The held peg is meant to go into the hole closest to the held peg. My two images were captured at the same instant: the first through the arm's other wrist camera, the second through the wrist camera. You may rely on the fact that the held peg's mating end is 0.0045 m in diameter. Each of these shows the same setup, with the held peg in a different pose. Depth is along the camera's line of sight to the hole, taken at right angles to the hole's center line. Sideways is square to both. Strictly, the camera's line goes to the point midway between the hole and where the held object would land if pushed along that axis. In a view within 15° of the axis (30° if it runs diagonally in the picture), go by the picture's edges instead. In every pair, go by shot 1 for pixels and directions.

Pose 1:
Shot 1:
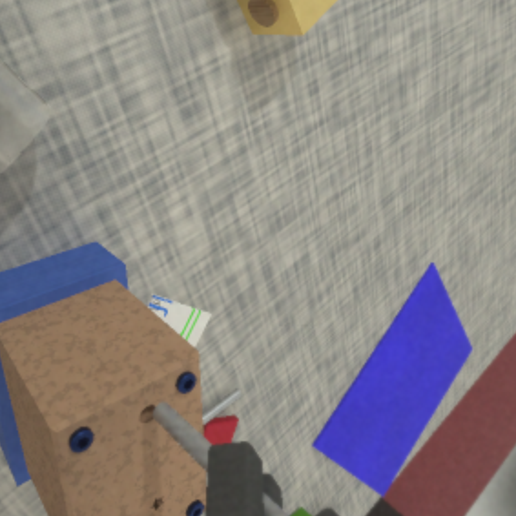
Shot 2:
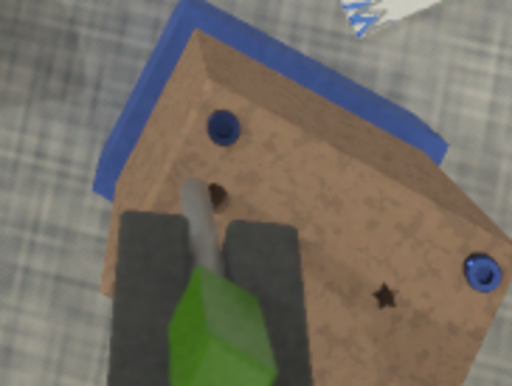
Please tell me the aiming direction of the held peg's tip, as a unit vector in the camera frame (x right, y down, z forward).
[-0.62, -0.23, 0.75]

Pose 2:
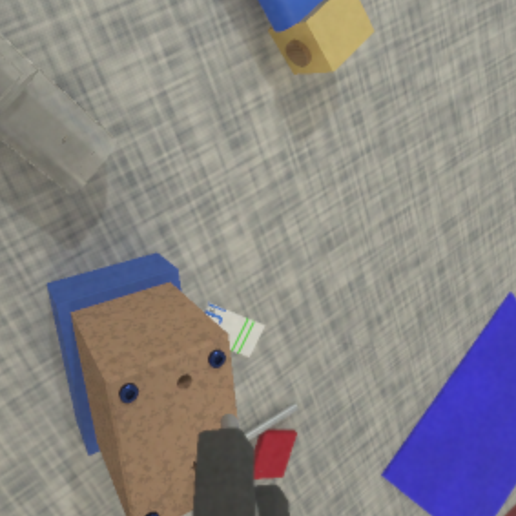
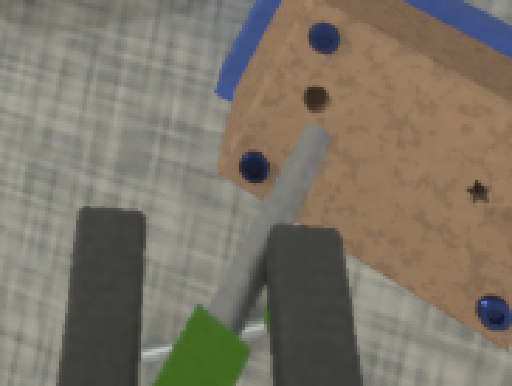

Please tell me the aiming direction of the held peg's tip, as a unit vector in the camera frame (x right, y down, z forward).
[-0.02, -0.10, 0.99]

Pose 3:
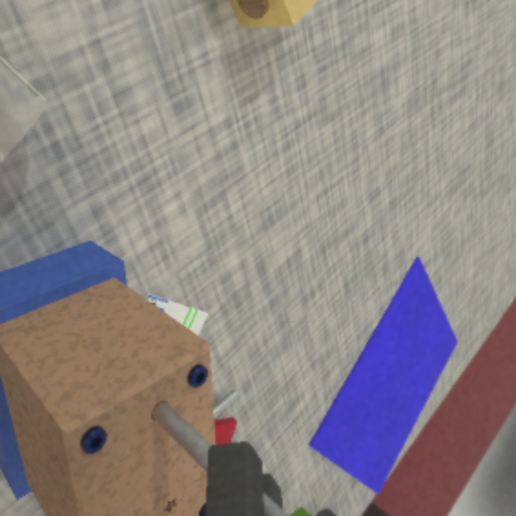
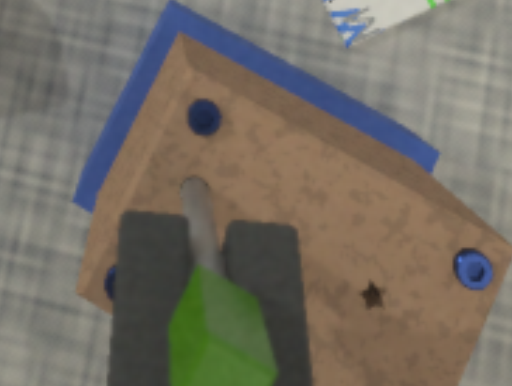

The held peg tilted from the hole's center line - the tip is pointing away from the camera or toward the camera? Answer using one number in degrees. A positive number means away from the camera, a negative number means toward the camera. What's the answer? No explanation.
0

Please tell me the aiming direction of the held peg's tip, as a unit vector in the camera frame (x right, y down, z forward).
[-0.62, -0.23, 0.75]

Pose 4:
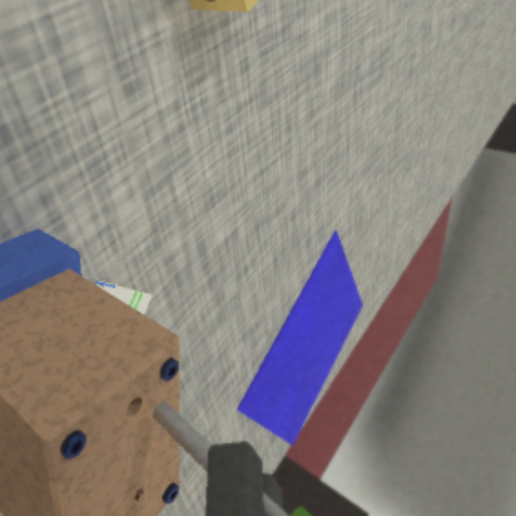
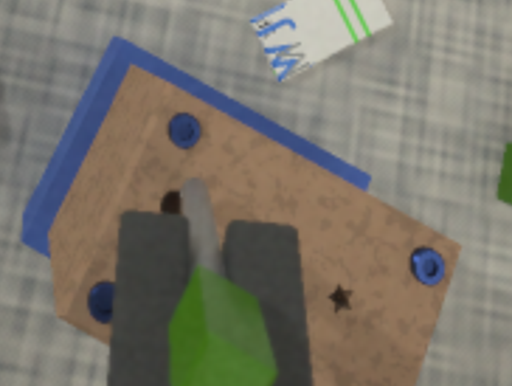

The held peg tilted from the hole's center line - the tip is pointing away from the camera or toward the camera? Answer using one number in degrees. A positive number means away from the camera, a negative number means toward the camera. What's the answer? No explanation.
10

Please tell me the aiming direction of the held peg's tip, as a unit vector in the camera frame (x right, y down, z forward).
[-0.62, -0.23, 0.75]

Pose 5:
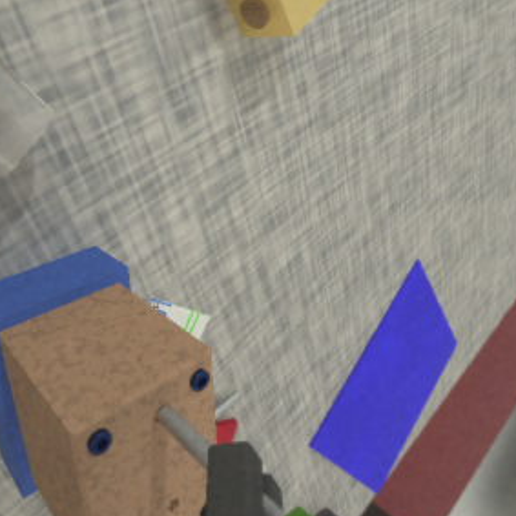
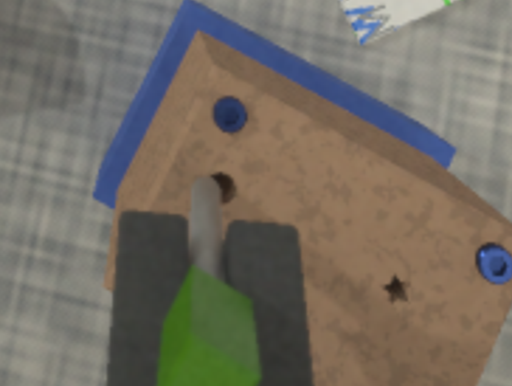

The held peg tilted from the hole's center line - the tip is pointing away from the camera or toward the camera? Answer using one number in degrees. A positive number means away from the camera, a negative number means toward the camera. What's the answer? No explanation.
4

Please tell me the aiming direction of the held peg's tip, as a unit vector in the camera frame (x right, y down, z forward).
[-0.59, -0.19, 0.79]

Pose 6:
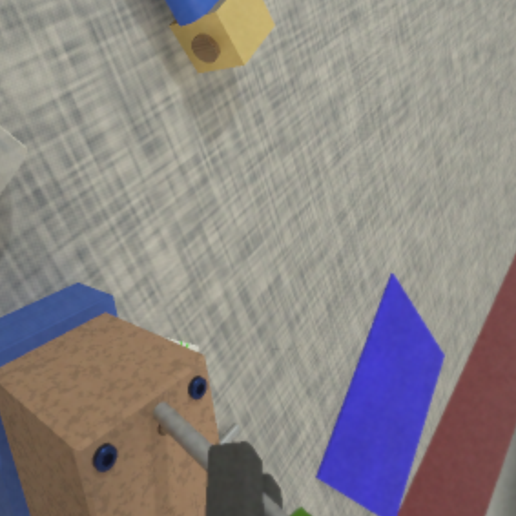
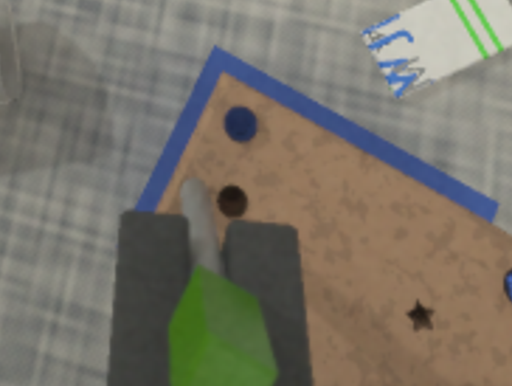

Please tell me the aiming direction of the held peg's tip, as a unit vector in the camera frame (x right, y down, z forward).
[-0.62, -0.23, 0.75]
